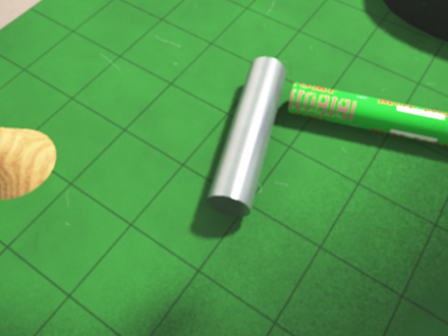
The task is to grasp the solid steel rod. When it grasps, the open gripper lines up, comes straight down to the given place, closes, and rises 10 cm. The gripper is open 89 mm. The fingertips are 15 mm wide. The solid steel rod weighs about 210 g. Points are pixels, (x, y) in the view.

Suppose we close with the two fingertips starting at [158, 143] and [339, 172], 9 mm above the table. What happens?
It's held firmly, and lifts cleanly.
